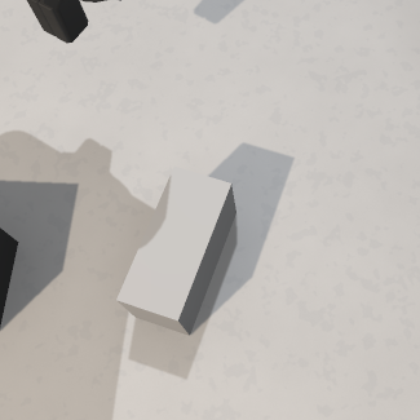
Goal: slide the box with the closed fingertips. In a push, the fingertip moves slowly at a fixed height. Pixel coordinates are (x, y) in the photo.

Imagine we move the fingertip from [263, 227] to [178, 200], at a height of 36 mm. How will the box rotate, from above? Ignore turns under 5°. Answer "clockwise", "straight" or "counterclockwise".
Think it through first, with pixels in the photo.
In the photo, it goes mostly left.
The center of mass is at [182, 252]. Projected to the push's height, it's at [178, 243].
The push's line passes above the center of mass.
Pushing left, above the center of mass, turns it counterclockwise.
Answer: counterclockwise
